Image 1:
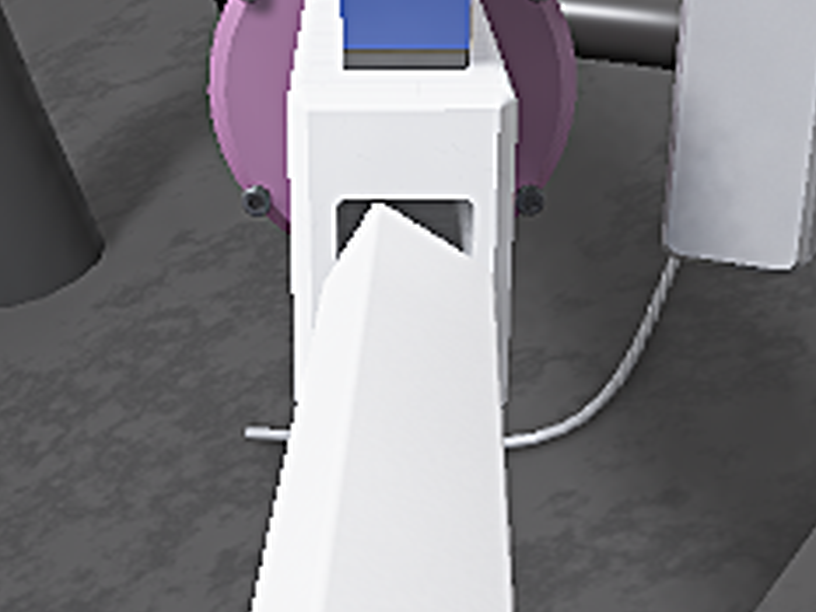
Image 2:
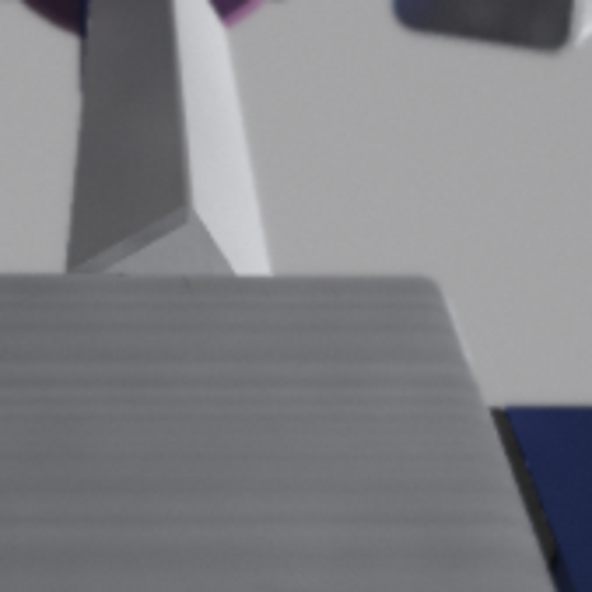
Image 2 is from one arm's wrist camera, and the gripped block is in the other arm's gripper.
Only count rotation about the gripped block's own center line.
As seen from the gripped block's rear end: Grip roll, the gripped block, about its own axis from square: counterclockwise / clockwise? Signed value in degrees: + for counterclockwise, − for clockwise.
-32
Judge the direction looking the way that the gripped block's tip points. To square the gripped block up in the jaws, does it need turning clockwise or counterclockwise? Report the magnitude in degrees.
32° counterclockwise
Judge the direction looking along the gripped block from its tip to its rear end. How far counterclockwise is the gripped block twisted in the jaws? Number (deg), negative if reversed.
32
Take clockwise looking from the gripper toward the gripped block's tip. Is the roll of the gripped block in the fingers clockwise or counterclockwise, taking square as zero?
Clockwise
